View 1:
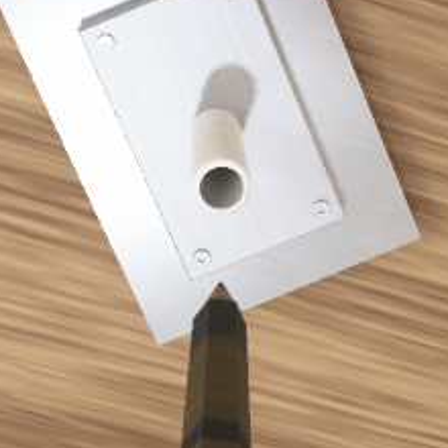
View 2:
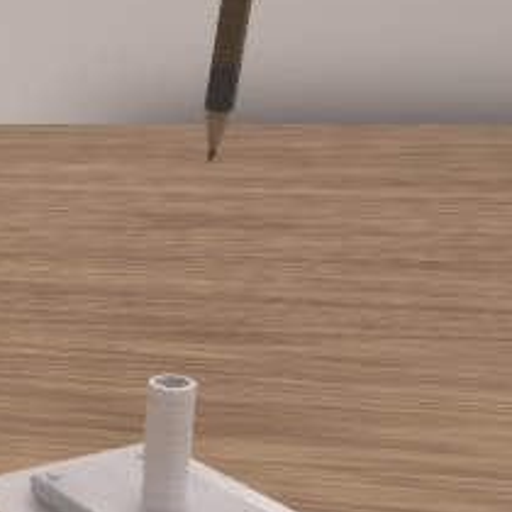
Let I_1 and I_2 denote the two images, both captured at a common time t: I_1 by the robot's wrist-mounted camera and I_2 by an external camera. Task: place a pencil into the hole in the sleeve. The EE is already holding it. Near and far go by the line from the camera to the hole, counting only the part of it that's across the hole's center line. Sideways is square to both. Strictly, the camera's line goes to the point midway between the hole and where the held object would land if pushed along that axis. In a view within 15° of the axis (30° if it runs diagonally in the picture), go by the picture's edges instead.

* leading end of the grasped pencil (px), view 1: (220, 284)
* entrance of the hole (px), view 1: (221, 188)
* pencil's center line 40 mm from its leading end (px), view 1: (217, 410)
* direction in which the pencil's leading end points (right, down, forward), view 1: [-0.01, -0.08, 1.00]
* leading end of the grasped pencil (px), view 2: (210, 161)
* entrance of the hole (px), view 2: (172, 381)
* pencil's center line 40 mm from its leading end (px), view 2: (234, 11)
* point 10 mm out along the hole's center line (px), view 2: (174, 349)
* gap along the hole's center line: 67 mm
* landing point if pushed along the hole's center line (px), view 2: (192, 393)
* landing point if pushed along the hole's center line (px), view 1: (208, 144)
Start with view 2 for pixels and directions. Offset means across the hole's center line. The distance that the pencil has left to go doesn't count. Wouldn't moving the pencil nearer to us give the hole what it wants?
No
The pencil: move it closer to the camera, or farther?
Farther
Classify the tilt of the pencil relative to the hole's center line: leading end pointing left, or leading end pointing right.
left
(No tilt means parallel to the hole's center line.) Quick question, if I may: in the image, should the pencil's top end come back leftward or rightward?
It should come back 4.4° leftward.
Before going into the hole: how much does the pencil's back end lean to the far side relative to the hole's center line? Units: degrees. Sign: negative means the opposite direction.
-4.6
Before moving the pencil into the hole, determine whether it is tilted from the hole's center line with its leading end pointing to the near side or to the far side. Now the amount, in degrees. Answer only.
far side, 4.6 deg
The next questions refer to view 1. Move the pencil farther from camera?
Yes
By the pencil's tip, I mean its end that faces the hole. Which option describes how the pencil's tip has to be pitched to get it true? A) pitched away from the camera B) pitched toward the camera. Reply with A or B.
B
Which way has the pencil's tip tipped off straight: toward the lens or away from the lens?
Away from the lens, by 5.9°.
